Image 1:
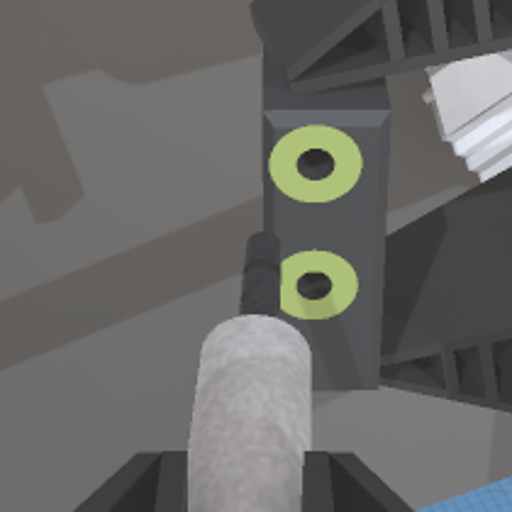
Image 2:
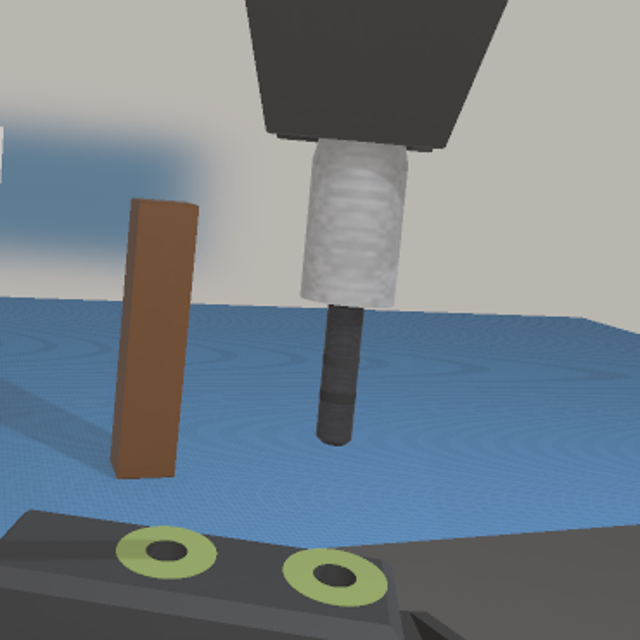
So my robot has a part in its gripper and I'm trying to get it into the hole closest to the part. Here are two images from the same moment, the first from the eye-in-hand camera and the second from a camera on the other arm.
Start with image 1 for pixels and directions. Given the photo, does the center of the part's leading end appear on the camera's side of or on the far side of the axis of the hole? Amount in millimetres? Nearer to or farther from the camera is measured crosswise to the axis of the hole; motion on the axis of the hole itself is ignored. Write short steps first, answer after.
Image 1: tip at x=264, y=243, hole at x=315, y=164
Image 2: tip at x=333, y=441, hole at x=334, y=575
Let g be the gap along the axis, d the offset away from image 1's camera, and s the offset to the right in image 1
s ≈ -5.3 mm
In image 1 it looks 6.9 mm out along the axis: 0.59 g + 0.81 d + 0.03 s = 6.9
In image 2 it looks 12.0 mm out along the axis: 0.87 g - 0.04 d - 0.48 s = 12.0
Solving: g = 10.9 mm, d = 0.8 mm
Final answer: Far side, 0.8 mm
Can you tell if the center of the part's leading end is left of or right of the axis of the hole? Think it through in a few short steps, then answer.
Tip at x=264, y=243, hole at x=315, y=164
Gap along the axis ≈ 10.8 mm
Pushed straight in, it lands at x=264, y=173
Its miss has a component of 50.9 px left
Scale that way ≈ 9.64 px/mm
Offset = 50.9 / 9.64 = 5.3 mm
Final answer: Left
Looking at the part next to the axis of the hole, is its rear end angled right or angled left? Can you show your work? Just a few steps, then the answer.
Tip at x=264, y=243
20 mm back along its center line: x=251, y=418
If it were straight, that would be at x=262, y=418
The difference has a component of 10.9 px left
At about 13.08 px/mm, that's 10.9 / 13.08 = 0.8 mm
Its rear end leans asin(0.8 / 20) = 2° that way, so its tip points right
Final answer: Left
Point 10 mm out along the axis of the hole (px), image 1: x=319, y=227
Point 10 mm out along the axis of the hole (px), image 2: x=344, y=472
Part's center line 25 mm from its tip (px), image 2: x=357, y=186
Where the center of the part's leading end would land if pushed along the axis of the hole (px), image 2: x=323, y=546
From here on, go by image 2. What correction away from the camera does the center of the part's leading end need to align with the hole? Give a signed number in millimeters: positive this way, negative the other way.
-5.2
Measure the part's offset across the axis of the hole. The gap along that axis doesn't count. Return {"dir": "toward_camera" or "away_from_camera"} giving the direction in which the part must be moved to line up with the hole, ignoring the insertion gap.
{"dir": "toward_camera"}
